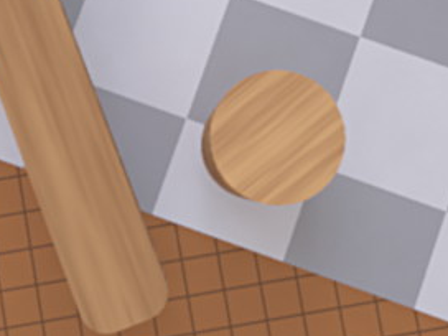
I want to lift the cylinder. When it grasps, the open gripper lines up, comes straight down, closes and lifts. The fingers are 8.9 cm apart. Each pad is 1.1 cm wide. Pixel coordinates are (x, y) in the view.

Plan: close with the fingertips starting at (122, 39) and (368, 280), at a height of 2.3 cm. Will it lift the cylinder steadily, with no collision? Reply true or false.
true
